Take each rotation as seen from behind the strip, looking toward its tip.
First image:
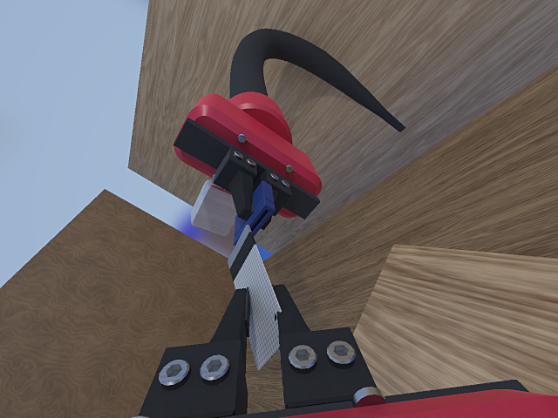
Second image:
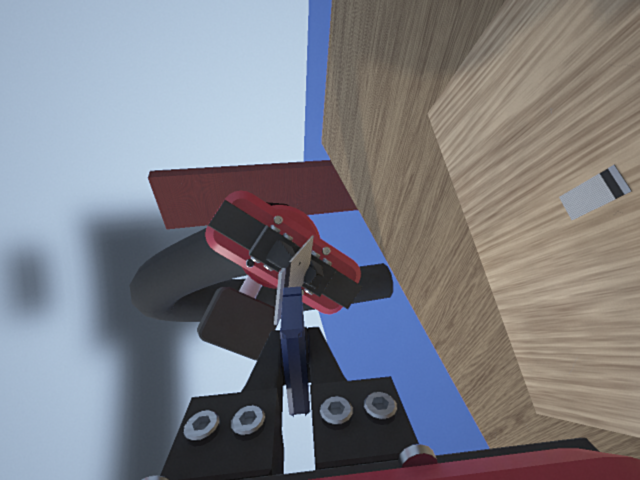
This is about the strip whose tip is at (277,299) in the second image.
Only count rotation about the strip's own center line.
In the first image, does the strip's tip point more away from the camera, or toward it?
Away
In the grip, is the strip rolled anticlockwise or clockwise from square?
Clockwise
